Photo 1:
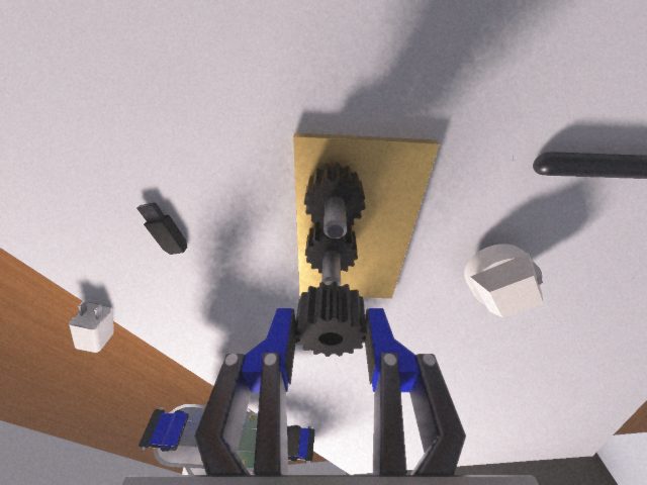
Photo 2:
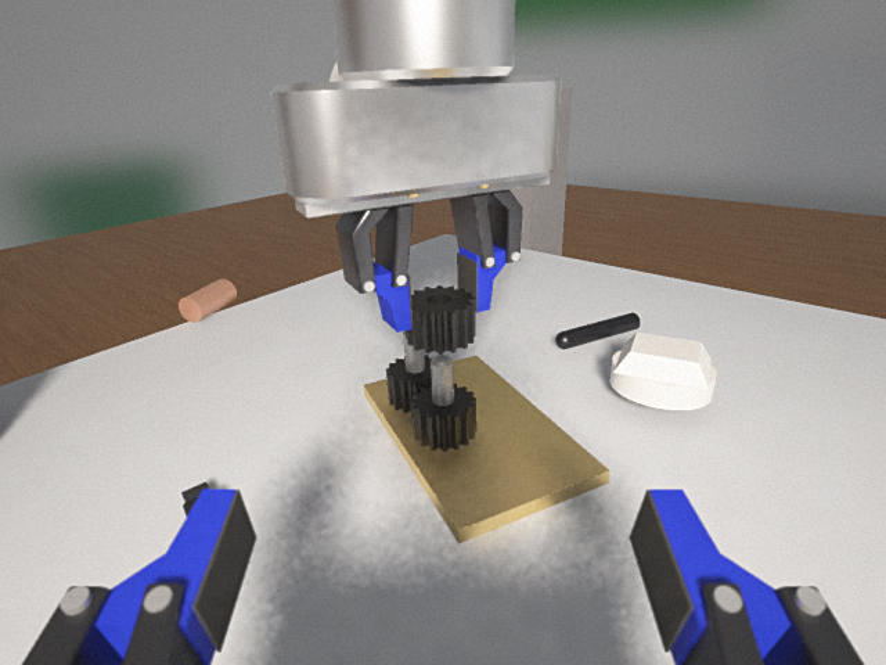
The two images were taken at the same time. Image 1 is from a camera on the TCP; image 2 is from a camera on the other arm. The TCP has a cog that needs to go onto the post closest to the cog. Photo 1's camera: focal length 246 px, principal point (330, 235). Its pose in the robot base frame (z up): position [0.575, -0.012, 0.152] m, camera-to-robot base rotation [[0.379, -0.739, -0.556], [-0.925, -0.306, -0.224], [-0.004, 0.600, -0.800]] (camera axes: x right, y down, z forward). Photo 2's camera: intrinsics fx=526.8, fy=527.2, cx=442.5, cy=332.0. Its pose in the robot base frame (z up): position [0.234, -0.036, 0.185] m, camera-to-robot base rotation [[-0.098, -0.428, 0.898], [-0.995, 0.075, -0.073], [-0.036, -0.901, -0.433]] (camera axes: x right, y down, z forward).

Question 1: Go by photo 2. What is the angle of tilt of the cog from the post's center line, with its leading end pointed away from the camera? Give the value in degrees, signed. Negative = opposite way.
2

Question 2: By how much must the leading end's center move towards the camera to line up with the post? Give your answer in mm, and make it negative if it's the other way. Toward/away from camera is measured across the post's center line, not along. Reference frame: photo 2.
-0.1

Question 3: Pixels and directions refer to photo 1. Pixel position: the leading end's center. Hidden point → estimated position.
(331, 302)

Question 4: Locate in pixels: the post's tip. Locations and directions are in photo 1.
(331, 285)

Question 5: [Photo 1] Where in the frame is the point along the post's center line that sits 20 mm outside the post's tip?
(331, 314)

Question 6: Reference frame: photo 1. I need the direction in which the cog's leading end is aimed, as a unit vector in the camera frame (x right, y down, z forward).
[0.02, -0.62, 0.78]

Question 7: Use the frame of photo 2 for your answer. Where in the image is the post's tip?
(441, 358)

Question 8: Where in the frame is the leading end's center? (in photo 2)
(440, 337)

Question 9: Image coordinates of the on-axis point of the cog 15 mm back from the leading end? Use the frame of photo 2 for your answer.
(439, 310)

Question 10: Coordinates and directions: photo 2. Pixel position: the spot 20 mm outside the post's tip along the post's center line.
(440, 323)

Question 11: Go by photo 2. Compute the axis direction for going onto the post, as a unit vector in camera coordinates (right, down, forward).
[0.04, 0.90, 0.43]

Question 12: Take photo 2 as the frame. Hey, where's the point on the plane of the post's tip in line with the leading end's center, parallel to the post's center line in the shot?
(441, 358)

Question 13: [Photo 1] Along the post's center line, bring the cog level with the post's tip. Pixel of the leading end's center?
(331, 285)

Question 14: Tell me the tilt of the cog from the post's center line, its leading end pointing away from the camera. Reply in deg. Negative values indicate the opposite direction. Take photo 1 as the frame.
-1

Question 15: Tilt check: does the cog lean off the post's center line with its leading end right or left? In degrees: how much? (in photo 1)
1° right
